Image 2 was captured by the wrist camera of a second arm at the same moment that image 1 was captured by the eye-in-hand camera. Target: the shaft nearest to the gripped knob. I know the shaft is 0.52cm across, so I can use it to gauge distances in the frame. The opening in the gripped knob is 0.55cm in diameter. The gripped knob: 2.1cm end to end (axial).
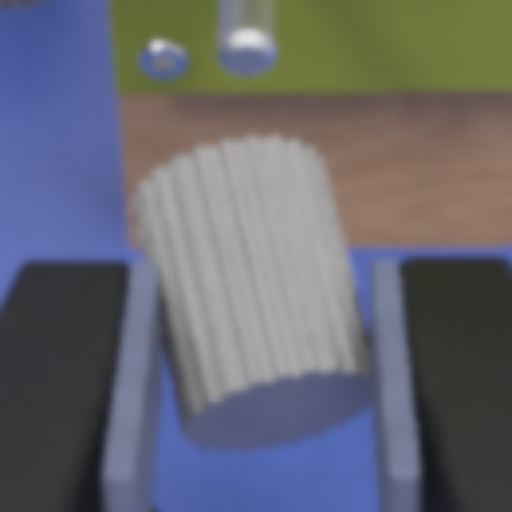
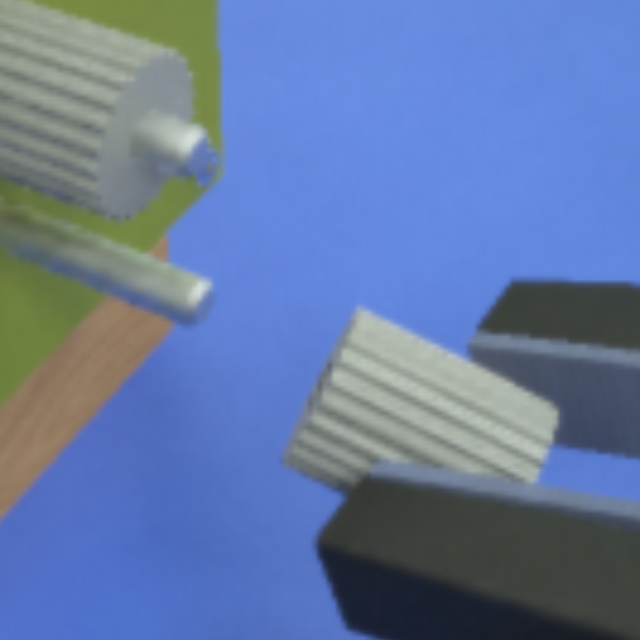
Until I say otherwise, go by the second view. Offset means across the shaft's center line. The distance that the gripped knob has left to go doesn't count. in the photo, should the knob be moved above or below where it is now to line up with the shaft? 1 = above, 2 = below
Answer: 1
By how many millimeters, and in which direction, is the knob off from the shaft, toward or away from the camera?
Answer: 0.8 mm away from the camera
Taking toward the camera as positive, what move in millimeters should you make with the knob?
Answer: 0.8 mm
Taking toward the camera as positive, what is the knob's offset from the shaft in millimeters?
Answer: -0.8 mm
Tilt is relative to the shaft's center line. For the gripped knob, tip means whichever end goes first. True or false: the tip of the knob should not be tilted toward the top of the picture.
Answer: True
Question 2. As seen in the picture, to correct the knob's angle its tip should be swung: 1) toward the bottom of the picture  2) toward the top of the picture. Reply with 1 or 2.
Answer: 1
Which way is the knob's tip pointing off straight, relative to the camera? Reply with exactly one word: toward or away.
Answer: toward
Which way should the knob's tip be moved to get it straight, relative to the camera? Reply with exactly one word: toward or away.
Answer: away
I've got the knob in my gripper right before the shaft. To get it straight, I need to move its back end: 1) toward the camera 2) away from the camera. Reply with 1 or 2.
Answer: 1
